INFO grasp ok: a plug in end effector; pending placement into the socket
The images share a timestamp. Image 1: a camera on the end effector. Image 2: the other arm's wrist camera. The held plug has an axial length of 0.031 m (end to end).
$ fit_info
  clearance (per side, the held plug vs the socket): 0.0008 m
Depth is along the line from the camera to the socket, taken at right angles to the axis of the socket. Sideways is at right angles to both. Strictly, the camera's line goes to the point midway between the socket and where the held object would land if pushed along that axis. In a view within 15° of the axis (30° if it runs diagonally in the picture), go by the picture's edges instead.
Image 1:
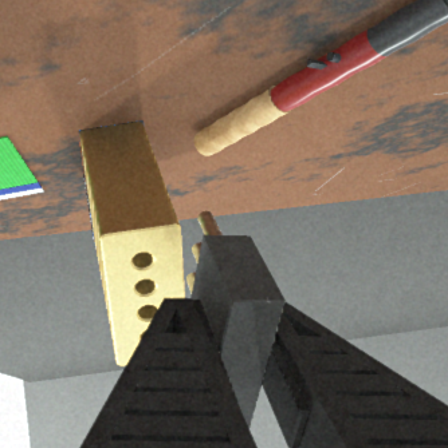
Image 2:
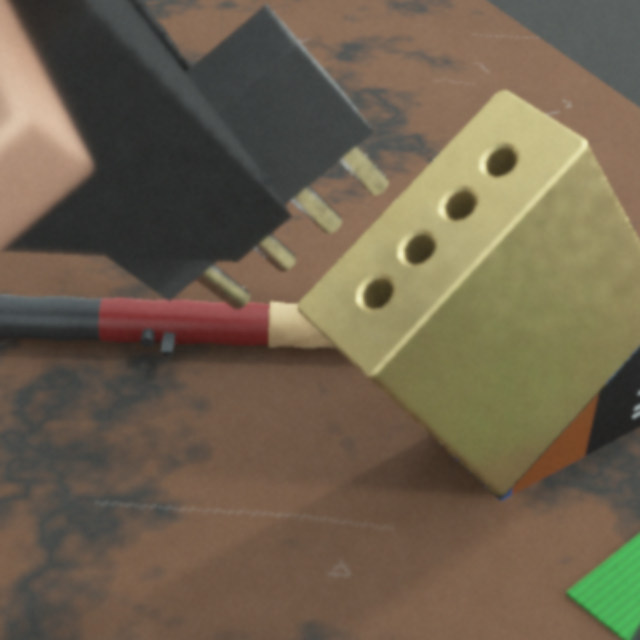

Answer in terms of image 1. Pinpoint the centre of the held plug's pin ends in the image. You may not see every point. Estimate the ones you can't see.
[196, 263]
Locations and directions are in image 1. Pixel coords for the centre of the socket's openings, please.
[147, 300]
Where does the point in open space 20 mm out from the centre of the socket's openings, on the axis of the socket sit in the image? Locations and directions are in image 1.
[164, 369]
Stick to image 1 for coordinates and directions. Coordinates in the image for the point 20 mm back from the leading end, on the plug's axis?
[222, 329]
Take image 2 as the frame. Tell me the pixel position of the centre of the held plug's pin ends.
[308, 242]
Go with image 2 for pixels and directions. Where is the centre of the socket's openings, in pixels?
[438, 225]
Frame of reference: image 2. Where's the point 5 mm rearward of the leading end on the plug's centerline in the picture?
[289, 224]
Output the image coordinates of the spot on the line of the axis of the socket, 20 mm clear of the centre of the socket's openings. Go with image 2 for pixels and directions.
[371, 141]
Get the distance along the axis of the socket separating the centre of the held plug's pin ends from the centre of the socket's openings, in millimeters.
4.3 mm
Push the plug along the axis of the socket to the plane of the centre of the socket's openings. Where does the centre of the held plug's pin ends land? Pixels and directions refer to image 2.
[323, 257]
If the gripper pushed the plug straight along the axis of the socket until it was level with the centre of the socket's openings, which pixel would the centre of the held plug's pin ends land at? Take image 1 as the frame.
[191, 250]
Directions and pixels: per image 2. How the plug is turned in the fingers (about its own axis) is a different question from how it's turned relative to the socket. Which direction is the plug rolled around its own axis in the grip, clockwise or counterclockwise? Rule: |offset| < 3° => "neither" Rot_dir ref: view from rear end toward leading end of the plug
neither
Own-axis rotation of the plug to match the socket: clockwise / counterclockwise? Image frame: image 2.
counterclockwise
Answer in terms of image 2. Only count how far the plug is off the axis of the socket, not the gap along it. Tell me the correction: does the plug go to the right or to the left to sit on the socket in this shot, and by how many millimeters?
To the right, 14.3 millimeters
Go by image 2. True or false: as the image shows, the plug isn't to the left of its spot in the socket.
False
